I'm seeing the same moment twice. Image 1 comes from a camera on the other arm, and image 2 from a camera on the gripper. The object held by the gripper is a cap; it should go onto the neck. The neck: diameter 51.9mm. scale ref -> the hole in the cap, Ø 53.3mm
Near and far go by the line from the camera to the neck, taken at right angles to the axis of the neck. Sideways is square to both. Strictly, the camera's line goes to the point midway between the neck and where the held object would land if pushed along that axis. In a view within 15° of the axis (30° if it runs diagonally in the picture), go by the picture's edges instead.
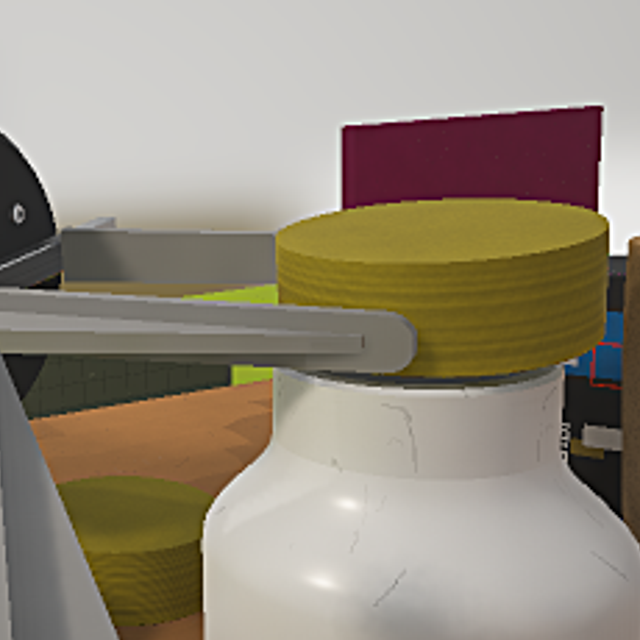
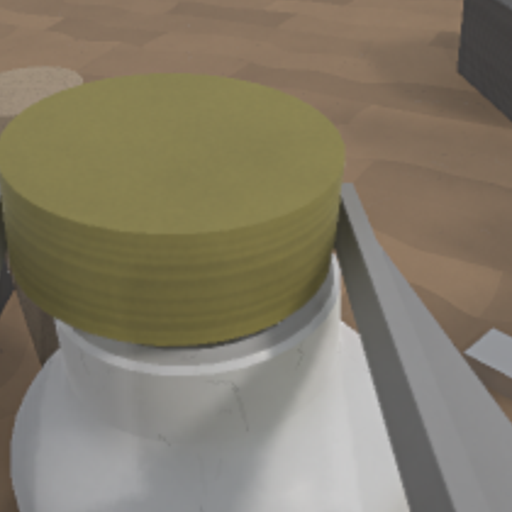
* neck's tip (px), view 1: x=410, y=356
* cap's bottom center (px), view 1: x=432, y=329
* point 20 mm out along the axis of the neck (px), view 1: x=412, y=255
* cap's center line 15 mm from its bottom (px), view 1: x=431, y=254
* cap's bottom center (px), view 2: x=170, y=240
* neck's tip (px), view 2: x=193, y=270
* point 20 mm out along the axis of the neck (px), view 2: x=184, y=173
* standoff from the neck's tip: 4.9 mm
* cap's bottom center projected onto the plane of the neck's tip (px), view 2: x=173, y=262
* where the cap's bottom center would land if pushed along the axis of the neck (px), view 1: x=431, y=353
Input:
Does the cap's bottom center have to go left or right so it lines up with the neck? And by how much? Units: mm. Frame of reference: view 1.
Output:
3.7 mm left
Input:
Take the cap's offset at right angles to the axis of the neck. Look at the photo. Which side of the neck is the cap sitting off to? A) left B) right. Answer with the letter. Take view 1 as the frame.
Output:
B
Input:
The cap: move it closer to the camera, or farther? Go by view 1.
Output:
Closer
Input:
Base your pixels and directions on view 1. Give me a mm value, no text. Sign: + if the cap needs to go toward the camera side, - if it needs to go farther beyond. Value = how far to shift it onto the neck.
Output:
3.0
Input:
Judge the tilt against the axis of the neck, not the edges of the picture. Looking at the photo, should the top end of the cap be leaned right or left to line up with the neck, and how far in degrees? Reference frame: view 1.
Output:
Right, 1.5°
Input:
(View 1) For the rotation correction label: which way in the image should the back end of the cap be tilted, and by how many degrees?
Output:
Right, 1.5°
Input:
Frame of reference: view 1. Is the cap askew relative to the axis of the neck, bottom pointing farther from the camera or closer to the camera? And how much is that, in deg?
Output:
5.2° farther
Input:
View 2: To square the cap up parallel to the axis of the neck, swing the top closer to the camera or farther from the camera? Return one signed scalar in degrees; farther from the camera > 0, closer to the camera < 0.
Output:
0.7
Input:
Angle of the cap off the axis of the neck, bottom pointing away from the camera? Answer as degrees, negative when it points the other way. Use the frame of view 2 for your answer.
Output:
0.7
